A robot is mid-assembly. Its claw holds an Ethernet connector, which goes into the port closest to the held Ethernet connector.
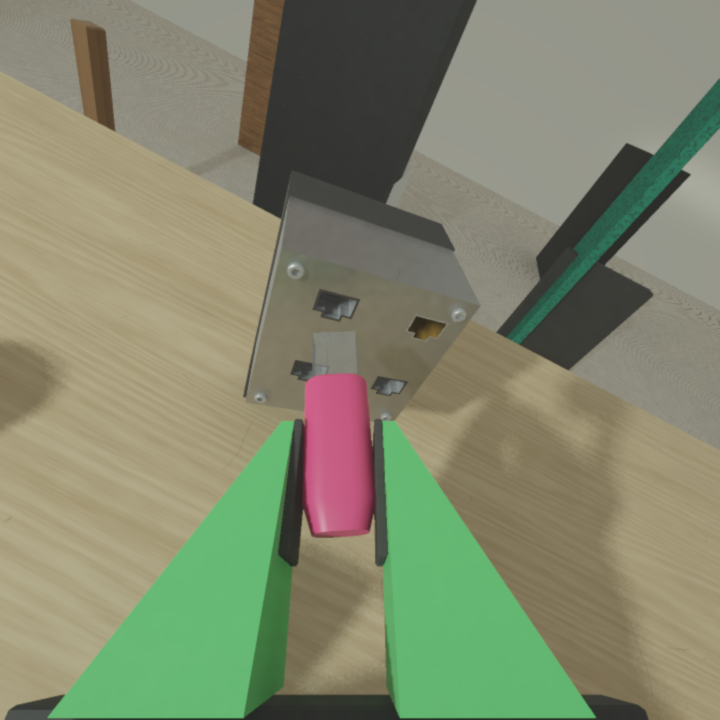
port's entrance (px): [336, 304]
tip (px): [334, 338]
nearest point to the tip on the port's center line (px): [338, 345]
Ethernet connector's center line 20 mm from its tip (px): [336, 402]
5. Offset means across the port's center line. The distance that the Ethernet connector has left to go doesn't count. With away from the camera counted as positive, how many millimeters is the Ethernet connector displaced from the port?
-2.5 mm
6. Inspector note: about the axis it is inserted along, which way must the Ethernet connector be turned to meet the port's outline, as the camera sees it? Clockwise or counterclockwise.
clockwise
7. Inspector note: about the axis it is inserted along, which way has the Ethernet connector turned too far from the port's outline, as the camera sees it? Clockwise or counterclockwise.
counterclockwise
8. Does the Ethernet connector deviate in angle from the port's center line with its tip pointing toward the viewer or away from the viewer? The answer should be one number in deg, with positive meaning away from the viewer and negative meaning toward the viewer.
-10
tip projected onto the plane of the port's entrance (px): [333, 298]
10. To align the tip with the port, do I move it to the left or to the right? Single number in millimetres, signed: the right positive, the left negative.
0.8
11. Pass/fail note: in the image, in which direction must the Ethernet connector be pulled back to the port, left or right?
Right
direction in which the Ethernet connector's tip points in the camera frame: [-0.06, -0.83, 0.56]
